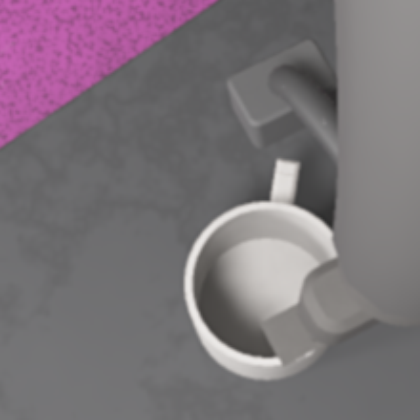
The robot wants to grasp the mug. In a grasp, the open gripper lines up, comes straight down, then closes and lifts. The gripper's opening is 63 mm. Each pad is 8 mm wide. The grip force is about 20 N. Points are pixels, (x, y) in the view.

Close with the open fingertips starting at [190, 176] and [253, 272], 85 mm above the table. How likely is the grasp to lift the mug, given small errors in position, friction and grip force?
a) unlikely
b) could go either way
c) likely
b
